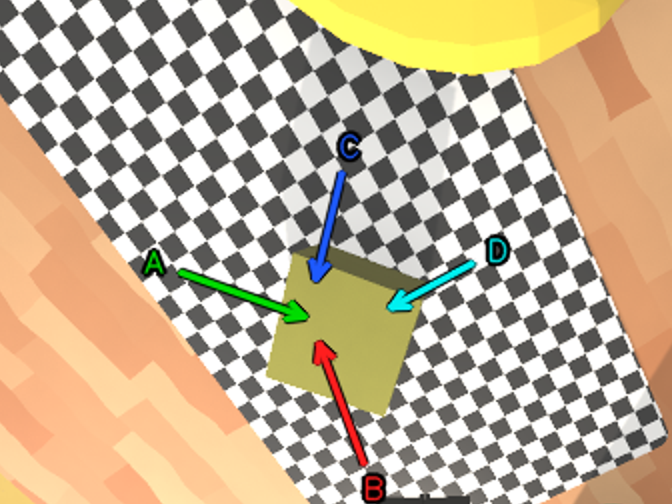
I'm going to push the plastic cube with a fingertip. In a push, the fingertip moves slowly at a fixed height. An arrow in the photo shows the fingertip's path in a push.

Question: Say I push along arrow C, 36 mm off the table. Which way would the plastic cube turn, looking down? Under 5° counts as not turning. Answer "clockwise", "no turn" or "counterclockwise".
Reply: counterclockwise
